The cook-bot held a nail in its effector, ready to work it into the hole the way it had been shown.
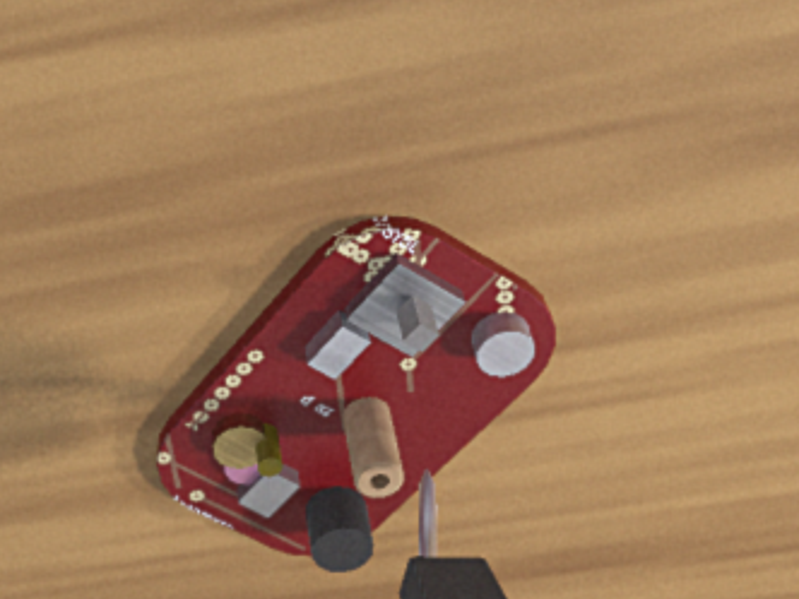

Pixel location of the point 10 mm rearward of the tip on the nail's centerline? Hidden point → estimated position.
(427, 528)
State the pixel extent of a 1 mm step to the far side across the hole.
6.3
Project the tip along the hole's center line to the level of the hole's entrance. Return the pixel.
(424, 461)
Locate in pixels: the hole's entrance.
(379, 481)
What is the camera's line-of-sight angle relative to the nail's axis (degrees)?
40
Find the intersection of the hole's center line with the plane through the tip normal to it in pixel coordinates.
(381, 490)
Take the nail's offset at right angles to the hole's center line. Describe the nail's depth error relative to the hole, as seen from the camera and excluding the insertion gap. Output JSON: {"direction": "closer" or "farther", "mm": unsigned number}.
{"direction": "closer", "mm": 1.6}
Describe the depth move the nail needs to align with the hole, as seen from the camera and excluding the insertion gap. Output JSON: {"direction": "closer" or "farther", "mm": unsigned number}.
{"direction": "farther", "mm": 1.6}
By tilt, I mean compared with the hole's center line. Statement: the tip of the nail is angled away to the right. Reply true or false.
true
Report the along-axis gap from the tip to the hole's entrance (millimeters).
1.5
